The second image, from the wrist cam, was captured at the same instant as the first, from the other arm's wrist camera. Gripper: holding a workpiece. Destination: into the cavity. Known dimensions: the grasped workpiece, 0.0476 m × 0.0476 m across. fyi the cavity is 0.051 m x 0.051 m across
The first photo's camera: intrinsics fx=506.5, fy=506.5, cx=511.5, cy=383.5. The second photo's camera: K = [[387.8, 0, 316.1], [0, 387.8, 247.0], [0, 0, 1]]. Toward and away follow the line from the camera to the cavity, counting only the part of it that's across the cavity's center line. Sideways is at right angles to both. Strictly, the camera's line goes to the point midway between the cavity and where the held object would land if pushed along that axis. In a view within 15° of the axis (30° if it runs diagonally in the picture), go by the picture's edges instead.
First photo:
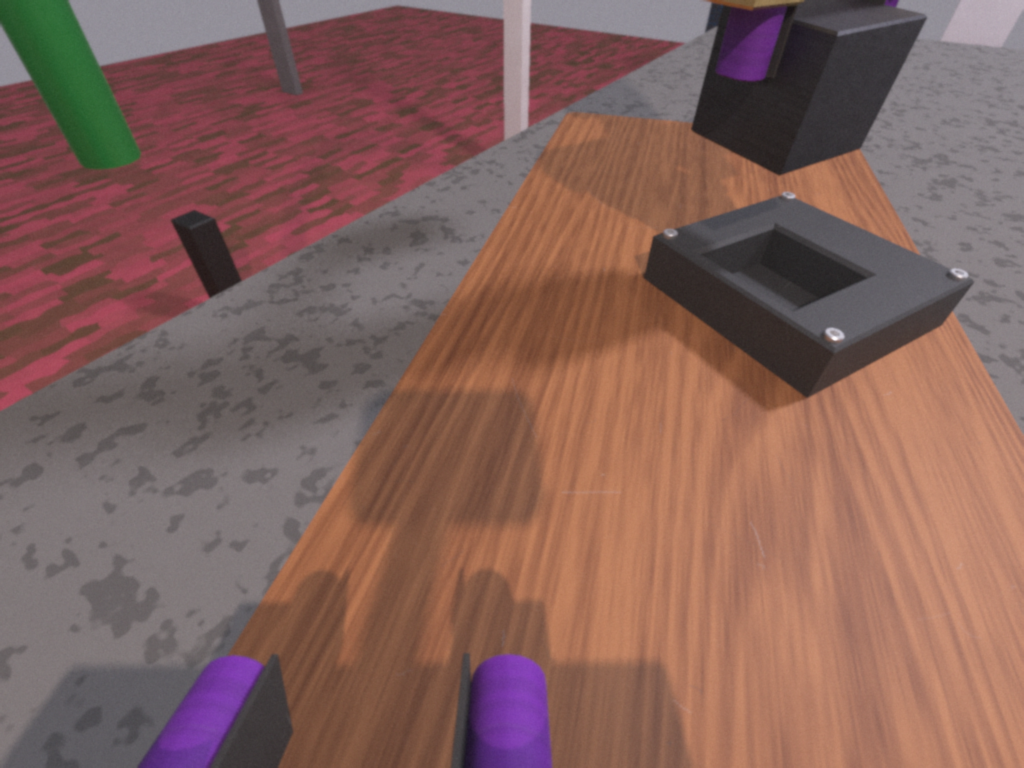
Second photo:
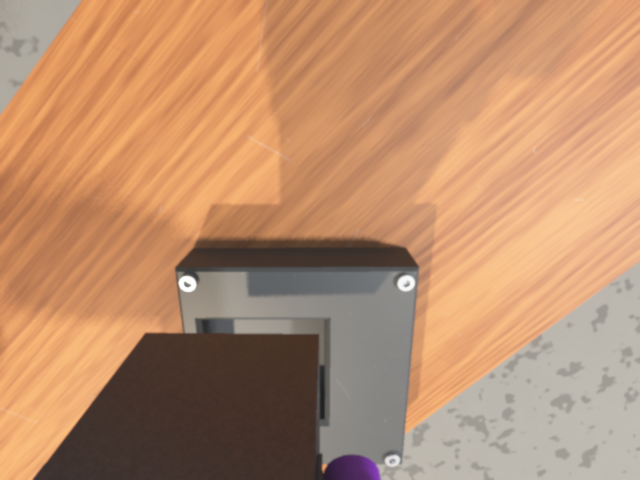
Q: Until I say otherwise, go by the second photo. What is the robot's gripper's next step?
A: Swing the workpiece's back end 3° toward the camera, pivoting on its leading end. Move the workpiece 7.0 mm right and 23.8 mm away from the camera. Then push it straight in.
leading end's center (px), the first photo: (772, 141)
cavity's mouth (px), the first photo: (782, 262)
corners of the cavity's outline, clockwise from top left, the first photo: (700, 250), (775, 225), (870, 273), (792, 307)
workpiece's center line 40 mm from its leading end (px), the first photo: (815, 27)
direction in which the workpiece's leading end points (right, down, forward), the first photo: [-0.01, 0.67, 0.74]
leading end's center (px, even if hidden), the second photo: (239, 399)
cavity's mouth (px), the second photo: (265, 375)
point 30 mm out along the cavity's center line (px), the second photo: (255, 428)
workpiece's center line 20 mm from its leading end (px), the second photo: (222, 458)
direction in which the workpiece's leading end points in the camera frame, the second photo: [0.03, -0.37, 0.93]
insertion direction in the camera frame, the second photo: [0.00, -0.32, 0.95]
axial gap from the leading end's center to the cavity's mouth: 44.9 mm
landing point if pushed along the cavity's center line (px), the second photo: (260, 323)
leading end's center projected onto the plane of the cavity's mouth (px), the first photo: (738, 238)
